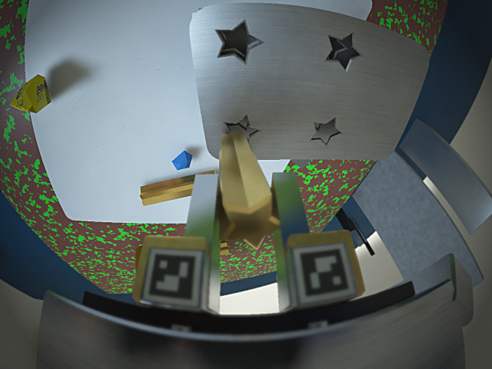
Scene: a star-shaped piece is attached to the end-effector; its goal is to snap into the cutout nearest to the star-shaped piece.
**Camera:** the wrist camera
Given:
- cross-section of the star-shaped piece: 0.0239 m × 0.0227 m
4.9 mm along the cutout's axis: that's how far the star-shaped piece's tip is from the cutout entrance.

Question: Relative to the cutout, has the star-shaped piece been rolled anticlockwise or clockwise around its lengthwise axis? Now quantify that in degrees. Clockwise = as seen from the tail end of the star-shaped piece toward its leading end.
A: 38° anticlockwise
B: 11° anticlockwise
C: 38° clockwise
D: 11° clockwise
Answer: D
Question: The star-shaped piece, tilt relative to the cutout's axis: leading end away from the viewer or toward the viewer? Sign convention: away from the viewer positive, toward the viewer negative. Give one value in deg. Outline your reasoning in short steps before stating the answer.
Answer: If it were straight, the star-shaped piece would be seen about 36° from end-on
It's seen about 16° from end-on
Its tail end leans 36 - 16 = 20° toward the viewer, so its leading end points away from the viewer
=> +20
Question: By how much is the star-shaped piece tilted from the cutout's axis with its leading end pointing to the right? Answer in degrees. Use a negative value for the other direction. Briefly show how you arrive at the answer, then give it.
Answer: Leading end at (233, 143)
50 mm back along its center line: (239, 170)
If it were straight, that would be at (231, 196)
The difference has a component of 7.7 px to the right
At about 1.85 px/mm, that's 7.7 / 1.85 = 4.2 mm
Its tail end leans asin(4.2 / 50) = 5° that way, so its leading end points to the left
=> -5
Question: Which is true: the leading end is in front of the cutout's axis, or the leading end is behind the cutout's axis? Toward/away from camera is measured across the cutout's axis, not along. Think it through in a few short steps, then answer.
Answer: Leading end at (233, 143), cutout at (240, 132)
Gap along the axis ≈ 4.9 mm
Pushed straight in, it lands at (233, 139)
Its miss has a component of 7.8 px away from the viewer
Scale that way ≈ 1.08 px/mm
Offset = 7.8 / 1.08 = 7.2 mm
=> behind
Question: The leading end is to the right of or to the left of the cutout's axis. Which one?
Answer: left
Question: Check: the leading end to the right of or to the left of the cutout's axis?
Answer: left
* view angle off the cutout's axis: 33°
